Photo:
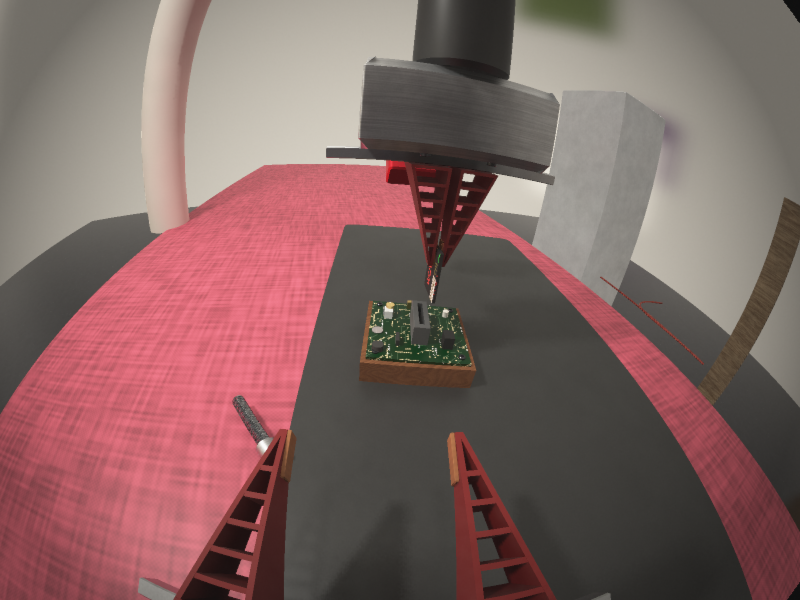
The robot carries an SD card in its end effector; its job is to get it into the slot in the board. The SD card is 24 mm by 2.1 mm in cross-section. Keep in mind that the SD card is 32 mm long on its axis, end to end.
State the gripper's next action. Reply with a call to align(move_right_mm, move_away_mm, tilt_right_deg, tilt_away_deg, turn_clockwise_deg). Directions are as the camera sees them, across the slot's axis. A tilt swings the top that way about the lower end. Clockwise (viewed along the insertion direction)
align(-3.1, 2.0, 0, 0, 6)
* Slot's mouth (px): [420, 313]
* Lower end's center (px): [429, 293]
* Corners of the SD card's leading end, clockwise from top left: [424, 284], [427, 284], [434, 303], [431, 303]
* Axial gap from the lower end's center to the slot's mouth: 1.66 cm
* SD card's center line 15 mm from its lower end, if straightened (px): [432, 272]
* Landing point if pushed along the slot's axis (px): [425, 315]
